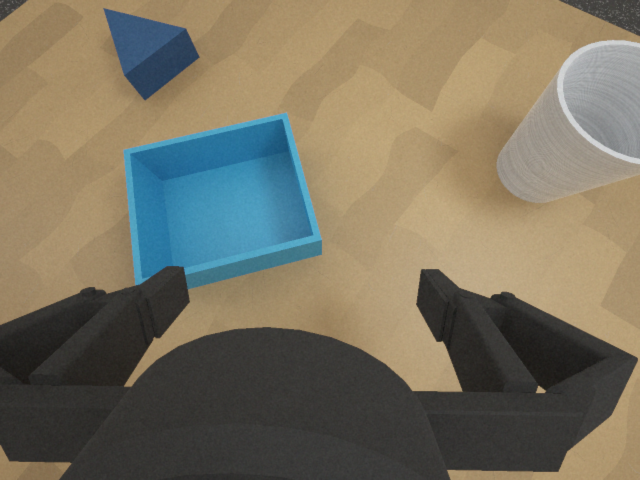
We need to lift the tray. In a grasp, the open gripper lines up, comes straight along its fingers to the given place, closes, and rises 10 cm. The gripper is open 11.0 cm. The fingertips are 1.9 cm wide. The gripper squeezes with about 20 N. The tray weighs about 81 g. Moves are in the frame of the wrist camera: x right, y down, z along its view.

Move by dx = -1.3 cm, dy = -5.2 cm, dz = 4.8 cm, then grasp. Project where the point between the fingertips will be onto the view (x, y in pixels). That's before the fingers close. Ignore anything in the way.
[286, 193]

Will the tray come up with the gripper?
Yes.

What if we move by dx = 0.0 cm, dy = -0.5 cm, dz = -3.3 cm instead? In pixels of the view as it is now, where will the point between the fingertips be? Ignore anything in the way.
[296, 285]

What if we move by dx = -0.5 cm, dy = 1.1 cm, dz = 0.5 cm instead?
[293, 305]

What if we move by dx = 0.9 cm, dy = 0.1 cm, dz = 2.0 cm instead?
[320, 282]

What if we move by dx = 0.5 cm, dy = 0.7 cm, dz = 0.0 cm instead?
[312, 300]
